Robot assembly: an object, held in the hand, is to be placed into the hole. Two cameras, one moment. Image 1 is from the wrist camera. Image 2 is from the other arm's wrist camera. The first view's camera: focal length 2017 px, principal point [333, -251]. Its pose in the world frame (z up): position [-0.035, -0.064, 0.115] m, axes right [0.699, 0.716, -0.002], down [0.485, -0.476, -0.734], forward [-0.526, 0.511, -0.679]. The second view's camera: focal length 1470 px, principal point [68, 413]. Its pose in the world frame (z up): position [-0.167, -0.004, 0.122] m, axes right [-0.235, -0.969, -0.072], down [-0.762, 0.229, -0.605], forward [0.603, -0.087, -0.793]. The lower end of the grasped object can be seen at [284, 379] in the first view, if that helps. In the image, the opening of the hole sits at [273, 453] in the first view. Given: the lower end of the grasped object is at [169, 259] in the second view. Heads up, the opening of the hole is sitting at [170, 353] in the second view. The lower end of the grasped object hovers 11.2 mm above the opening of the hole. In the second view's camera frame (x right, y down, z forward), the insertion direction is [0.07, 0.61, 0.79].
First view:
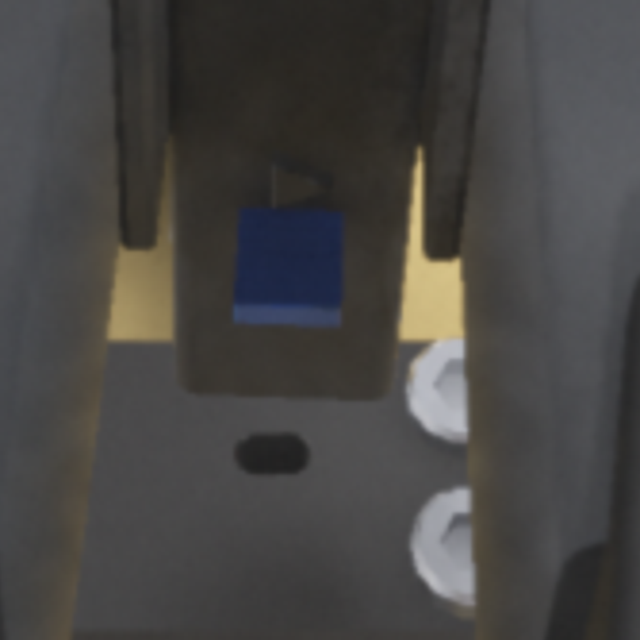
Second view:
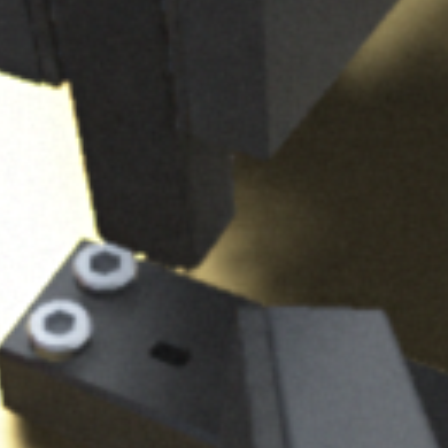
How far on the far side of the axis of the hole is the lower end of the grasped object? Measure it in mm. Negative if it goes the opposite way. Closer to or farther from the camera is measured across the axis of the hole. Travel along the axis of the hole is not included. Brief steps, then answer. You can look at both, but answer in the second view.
The second view: tip at [169, 259], hole at [170, 353]
The first view: tip at [284, 379], hole at [273, 453]
Let g be the gap along the axis, d the offset away from the second view's camera, and s the offset to the right in the second view
s ≈ 0.2 mm
In the second view it looks 8.8 mm out along the axis: 0.64 g + 0.77 d = 8.8
In the first view it looks 3.5 mm out along the axis: 0.47 g - 0.79 d - 0.38 s = 3.5
Solving: g = 11.2 mm, d = 2.1 mm
Answer: 2.1

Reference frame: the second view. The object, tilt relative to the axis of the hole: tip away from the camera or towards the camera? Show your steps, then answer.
Tip at [169, 259]
20 mm back along its center line: [149, 99]
If it were straight, that would be at [165, 91]
The difference has a component of 6.1 px towards the camera
At about 8.08 px/mm, that's 6.1 / 8.08 = 0.8 mm
Its upper end leans asin(0.8 / 20) = 2° that way, so its tip points away from the camera
Answer: Away

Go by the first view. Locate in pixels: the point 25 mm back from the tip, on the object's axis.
[298, 44]

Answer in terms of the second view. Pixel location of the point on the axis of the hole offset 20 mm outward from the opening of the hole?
[166, 207]

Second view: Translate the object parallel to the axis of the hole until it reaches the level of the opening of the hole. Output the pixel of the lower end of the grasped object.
[171, 336]

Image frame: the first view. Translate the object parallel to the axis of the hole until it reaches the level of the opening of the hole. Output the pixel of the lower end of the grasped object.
[288, 486]
